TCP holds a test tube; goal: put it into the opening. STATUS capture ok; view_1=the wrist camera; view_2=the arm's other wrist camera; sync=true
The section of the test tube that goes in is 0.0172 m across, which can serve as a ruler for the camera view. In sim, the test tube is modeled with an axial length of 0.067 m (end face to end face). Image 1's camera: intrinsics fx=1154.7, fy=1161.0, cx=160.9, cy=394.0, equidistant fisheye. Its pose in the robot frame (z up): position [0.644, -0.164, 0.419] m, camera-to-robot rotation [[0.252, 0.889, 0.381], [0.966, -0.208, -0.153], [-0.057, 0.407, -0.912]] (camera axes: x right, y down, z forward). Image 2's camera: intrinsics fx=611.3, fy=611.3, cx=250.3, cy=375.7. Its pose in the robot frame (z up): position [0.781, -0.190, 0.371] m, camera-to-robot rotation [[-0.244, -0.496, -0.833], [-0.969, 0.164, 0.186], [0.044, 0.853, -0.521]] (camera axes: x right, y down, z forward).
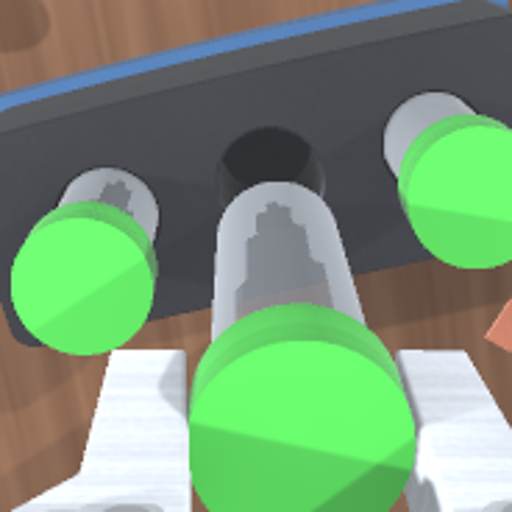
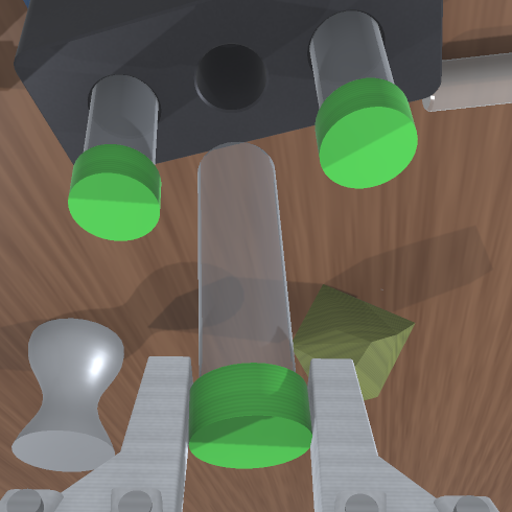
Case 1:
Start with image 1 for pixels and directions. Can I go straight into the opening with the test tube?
Yes. It's lined up and straight, so slide it straight in.
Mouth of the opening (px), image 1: (270, 180)
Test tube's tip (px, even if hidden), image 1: (277, 238)
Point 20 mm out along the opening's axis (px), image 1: (274, 210)
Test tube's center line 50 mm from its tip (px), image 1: (293, 375)
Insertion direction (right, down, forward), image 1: [0.06, -0.41, 0.91]
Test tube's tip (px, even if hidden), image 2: (236, 171)
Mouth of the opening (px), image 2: (231, 79)
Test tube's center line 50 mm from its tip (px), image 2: (246, 359)
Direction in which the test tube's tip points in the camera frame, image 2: [-0.05, -0.85, 0.52]
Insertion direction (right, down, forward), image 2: [-0.04, -0.85, 0.52]
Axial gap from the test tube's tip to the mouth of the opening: 34 mm
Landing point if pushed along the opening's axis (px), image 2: (231, 78)
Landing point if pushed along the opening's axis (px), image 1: (269, 181)
